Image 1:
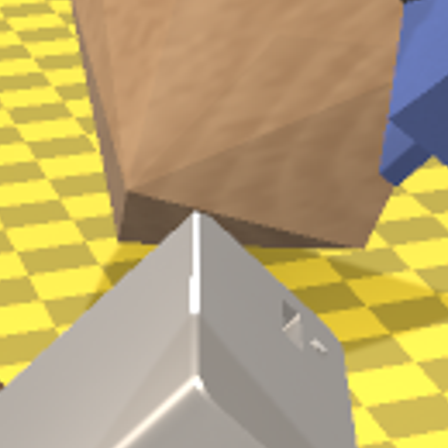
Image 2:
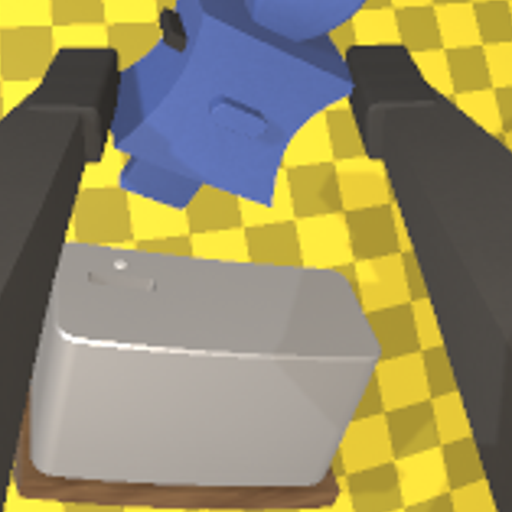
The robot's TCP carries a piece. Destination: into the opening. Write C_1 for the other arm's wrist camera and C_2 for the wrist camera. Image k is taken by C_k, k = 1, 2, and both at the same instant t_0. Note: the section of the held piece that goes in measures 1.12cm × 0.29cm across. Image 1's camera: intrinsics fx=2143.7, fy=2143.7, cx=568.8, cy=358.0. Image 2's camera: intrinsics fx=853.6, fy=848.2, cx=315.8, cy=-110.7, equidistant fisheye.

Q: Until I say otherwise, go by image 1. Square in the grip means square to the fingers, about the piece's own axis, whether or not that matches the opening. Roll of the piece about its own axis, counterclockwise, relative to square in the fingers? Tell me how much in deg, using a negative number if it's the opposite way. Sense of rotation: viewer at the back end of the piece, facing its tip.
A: 13

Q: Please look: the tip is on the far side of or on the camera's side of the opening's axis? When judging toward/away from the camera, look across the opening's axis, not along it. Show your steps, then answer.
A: Image 1: tip at (391,155), opening at (292,324)
Image 2: tip at (150,193), opening at (122,281)
Let g be the gap along the axis, d the offset away from image 1's camera, and s the offset downward in image 1
s ≈ -7.0 mm
In image 1 it looks 22.0 mm out along the axis: 0.97 g + 0.25 d = 22.0
In image 2 it looks 1.1 mm across the axis (right is positive): -1.0 d + 0.1 s = 1.1
Solving: g = 23.1 mm, d = -1.8 mm
Final answer: camera's side

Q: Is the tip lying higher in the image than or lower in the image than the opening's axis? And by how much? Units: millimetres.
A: higher, 7.0 mm

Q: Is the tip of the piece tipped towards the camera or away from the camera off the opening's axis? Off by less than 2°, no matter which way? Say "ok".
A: away
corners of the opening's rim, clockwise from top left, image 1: (281,297), (299,314), (303,351), (285,334)
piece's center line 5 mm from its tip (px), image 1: (419,130)
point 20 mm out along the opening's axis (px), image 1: (413,215)
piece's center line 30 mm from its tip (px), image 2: (260,38)
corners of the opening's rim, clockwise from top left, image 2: (87,271), (154,279), (156,291), (88,282)
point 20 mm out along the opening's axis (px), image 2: (144,185)
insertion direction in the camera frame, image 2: [-0.28, 0.95, 0.15]
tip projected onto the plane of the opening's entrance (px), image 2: (122,308)
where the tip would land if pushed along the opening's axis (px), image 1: (249,283)

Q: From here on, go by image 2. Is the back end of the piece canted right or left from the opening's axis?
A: right

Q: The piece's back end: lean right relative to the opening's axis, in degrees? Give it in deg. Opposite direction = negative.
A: 18
